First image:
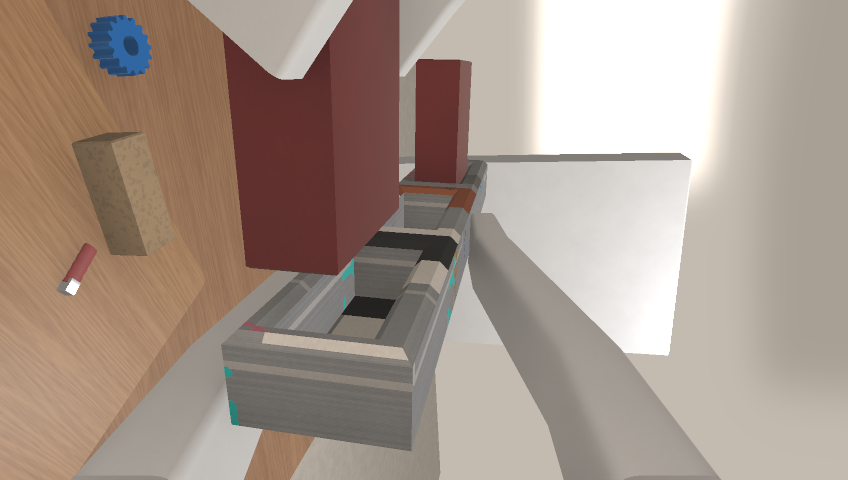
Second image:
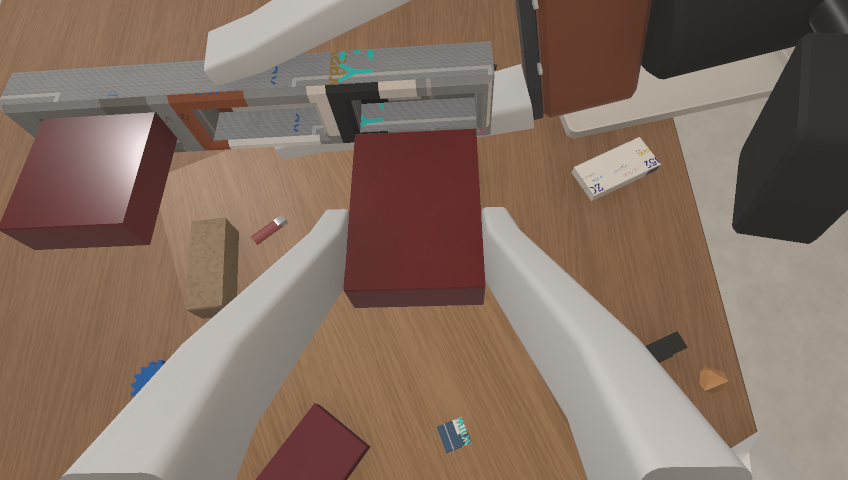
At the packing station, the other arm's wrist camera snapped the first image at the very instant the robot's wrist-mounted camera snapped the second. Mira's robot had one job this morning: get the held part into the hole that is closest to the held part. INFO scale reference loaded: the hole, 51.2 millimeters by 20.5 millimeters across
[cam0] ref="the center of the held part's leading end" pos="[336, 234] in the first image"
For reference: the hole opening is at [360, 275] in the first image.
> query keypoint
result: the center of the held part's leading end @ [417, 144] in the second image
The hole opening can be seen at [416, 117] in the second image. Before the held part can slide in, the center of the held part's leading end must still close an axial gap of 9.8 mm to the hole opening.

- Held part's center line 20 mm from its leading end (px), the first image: [333, 147]
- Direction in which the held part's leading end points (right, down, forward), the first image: [-0.02, 0.95, 0.31]
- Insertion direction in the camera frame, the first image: [-0.02, 0.95, 0.32]
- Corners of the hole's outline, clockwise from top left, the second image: [350, 104], [478, 96], [477, 129], [359, 136]
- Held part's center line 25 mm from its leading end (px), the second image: [416, 195]
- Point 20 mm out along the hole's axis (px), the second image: [416, 156]
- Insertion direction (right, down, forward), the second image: [-0.01, -0.90, 0.45]
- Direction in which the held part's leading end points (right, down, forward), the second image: [0.00, -0.90, 0.44]
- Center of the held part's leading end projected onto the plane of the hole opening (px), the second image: [416, 125]
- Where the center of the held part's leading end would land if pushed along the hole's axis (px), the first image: [338, 273]

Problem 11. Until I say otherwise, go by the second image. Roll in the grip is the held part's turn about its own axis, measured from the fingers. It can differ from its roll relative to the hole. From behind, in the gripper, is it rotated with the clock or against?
against

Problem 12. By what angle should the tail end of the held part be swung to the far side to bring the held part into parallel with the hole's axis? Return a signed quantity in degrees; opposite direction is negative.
0

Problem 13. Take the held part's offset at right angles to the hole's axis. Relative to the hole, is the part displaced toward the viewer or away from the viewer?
Away from the viewer

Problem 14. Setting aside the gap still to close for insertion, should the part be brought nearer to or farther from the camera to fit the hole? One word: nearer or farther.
nearer

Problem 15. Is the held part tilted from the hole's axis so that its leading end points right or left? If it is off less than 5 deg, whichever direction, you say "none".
none

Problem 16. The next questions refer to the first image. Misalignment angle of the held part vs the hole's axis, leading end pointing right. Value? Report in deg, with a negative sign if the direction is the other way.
0

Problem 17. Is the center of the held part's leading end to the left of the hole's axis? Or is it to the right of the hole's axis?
Left

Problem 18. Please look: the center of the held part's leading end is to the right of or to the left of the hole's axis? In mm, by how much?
5.2 mm left
